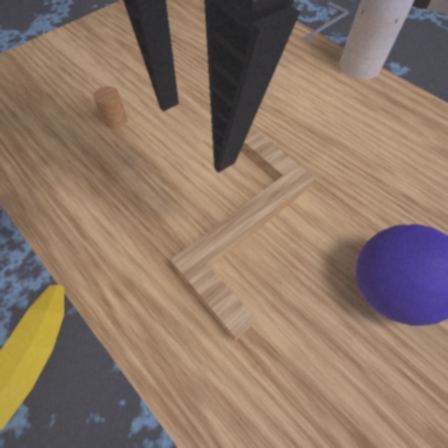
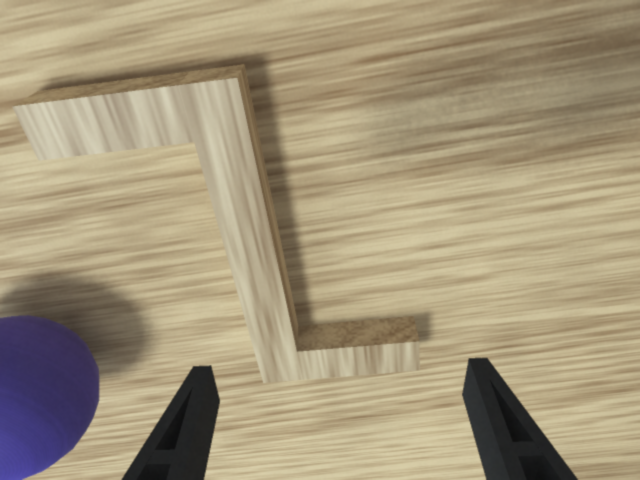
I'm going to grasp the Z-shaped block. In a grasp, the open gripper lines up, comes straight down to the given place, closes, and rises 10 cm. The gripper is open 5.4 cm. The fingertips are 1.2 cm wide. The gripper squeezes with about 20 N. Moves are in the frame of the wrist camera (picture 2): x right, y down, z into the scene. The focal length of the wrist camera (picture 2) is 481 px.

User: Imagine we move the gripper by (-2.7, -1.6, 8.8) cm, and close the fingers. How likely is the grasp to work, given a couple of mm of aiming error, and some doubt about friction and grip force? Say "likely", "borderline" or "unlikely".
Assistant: likely

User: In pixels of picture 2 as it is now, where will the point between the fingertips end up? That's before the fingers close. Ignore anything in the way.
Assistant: (264, 277)

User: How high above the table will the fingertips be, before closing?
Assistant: 0.7 cm
